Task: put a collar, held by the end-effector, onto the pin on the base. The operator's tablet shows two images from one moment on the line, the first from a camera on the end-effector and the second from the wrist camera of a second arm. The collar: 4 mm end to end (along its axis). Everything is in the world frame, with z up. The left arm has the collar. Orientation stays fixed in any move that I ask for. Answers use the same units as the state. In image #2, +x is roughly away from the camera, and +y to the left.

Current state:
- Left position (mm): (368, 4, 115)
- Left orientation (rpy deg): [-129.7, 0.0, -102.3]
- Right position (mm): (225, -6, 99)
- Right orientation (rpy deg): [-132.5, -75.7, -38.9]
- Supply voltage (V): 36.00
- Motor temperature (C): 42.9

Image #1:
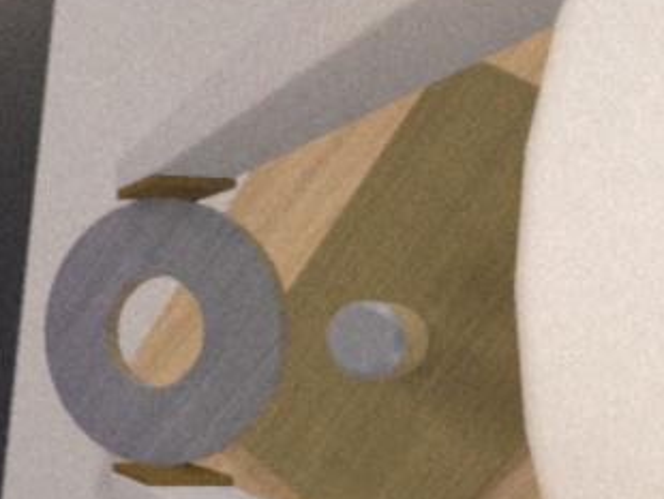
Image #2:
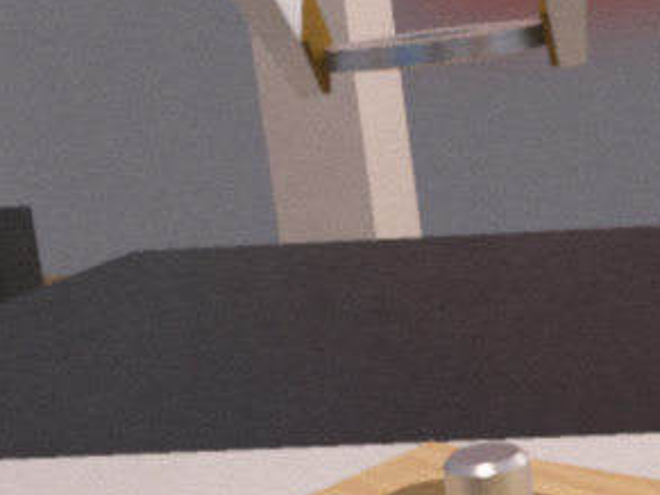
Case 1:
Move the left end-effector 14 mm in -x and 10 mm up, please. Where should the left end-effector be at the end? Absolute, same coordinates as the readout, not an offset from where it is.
(354, 4, 125)
